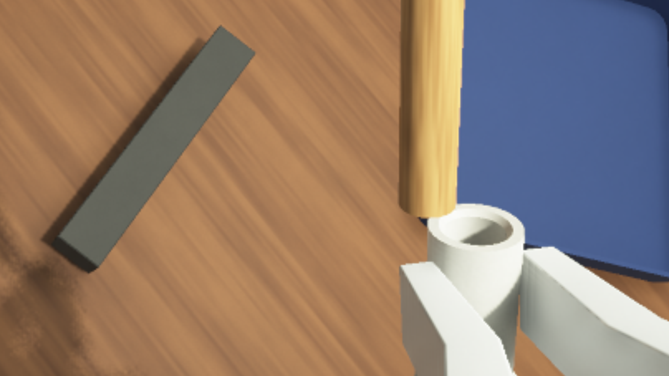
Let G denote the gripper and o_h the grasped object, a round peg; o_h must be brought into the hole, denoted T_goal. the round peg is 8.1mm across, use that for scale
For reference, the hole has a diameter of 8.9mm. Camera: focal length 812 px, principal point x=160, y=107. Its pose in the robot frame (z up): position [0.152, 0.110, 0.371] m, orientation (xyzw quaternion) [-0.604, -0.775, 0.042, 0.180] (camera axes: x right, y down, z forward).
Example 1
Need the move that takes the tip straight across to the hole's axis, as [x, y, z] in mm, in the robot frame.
[-2.8, 7.1, 1.5]
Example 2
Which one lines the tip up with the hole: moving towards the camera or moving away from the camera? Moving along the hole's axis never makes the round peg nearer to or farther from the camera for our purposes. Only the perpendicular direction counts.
away
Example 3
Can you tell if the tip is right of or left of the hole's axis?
left
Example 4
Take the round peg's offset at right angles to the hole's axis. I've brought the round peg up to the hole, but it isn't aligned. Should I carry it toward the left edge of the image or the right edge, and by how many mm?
The right edge, 7.0 mm
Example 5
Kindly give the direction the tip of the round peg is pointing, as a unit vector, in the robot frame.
[0.70, 0.40, -0.59]
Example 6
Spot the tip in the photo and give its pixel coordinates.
x=426, y=204
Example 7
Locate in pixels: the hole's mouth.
x=475, y=226
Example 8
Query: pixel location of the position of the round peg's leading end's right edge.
x=455, y=206
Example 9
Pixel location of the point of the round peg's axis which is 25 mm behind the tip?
x=431, y=45
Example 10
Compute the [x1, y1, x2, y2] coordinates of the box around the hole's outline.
[444, 211, 506, 242]
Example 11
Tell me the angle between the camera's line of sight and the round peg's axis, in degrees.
60.2°
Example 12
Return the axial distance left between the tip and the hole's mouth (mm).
5.2 mm
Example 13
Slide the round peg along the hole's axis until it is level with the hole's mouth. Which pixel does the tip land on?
x=426, y=234
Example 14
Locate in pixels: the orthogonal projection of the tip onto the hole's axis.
x=476, y=196
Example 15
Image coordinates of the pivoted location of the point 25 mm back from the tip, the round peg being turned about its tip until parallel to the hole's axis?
x=431, y=45
